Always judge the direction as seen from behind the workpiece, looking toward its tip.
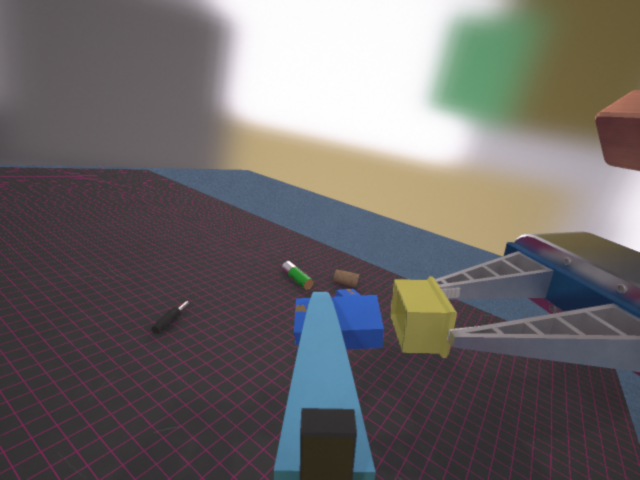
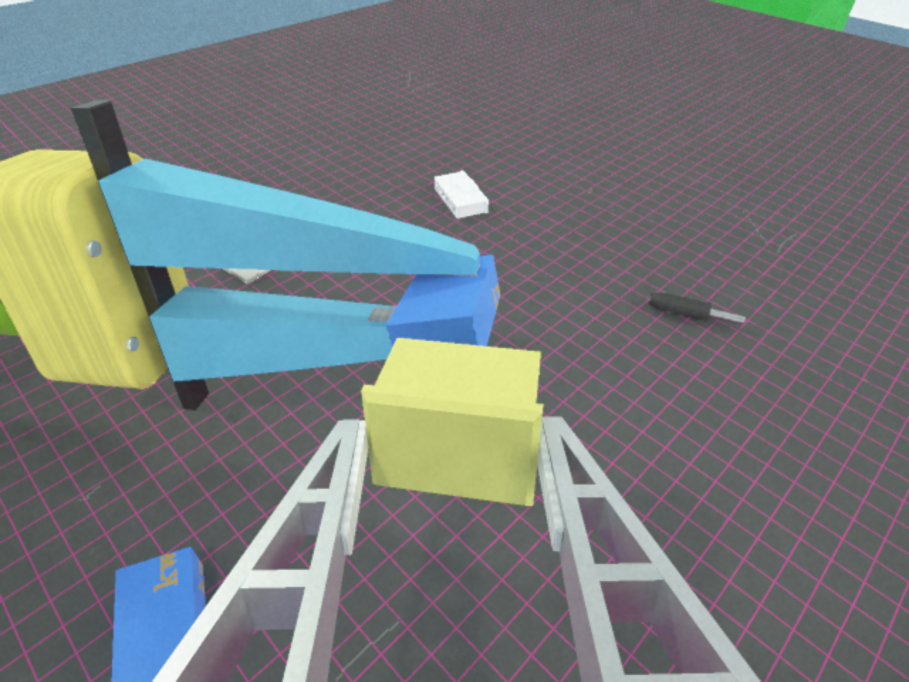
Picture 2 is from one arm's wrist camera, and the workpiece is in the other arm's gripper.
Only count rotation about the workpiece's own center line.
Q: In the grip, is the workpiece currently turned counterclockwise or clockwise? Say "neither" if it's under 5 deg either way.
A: clockwise
